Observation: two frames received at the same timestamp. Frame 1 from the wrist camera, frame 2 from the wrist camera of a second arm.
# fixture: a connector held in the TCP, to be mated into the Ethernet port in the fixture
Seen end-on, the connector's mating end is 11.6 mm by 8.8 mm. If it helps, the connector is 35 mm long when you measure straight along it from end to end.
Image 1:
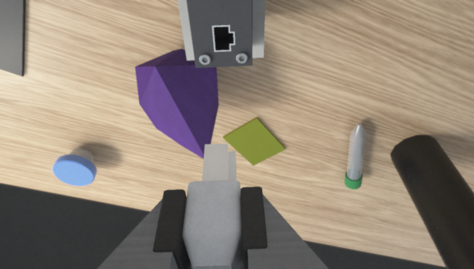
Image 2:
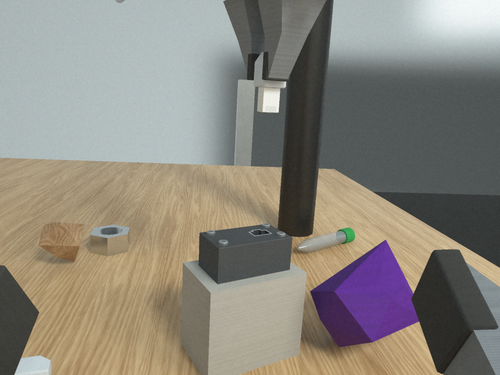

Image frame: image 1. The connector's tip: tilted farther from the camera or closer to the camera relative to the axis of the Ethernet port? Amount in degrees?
0°
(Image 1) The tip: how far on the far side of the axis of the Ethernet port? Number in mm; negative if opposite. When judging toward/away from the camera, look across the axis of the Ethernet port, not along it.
0
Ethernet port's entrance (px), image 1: (221, 38)
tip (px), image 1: (217, 156)
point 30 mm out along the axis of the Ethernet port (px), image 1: (220, 71)
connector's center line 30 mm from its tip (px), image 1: (214, 252)
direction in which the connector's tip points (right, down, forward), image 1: [-0.02, -0.68, 0.73]
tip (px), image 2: (267, 112)
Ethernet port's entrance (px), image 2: (260, 232)
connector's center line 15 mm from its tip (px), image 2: (269, 87)
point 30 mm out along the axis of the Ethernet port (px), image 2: (262, 189)
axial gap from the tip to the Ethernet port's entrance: 79 mm
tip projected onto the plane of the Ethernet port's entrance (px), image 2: (260, 232)
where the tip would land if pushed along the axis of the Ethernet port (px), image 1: (221, 38)
